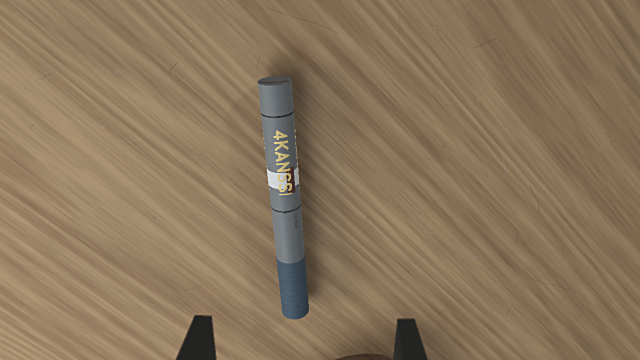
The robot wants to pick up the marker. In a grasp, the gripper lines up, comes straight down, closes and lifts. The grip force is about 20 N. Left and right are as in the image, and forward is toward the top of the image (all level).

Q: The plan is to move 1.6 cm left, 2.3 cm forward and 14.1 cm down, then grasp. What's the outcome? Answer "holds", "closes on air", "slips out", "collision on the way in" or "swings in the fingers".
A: holds

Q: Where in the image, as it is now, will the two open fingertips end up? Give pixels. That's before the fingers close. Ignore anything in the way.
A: (232, 90) and (328, 92)

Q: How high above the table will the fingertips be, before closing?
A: 0.6 cm
